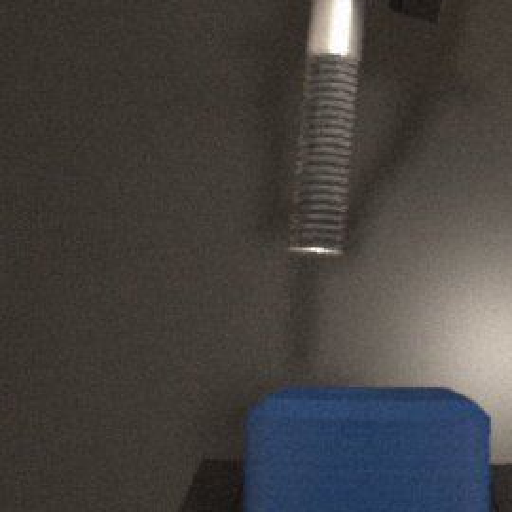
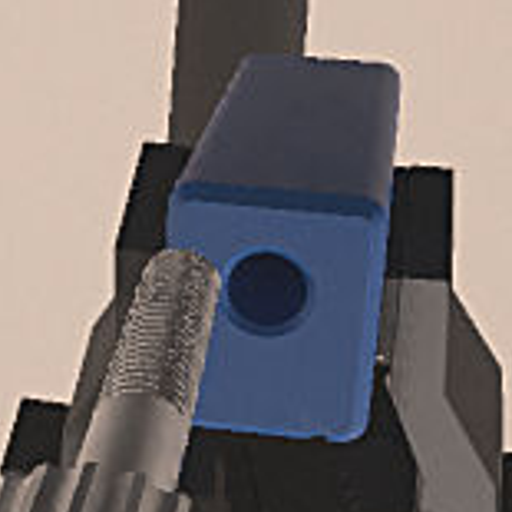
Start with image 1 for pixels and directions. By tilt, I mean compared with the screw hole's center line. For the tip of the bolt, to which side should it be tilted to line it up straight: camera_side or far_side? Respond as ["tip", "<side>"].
["tip", "camera_side"]
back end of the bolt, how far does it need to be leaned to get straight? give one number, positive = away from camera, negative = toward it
+2°
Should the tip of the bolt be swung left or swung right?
It should be swung right.
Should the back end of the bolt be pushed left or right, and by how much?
Left, 3°
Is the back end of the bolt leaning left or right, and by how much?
Right, 3°
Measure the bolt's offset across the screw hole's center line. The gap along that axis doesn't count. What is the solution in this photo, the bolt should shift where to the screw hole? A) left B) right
B
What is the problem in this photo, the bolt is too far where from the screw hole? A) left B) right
A
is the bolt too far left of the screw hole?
yes
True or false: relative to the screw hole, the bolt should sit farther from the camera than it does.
False
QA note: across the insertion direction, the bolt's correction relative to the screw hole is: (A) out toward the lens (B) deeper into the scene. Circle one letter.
A
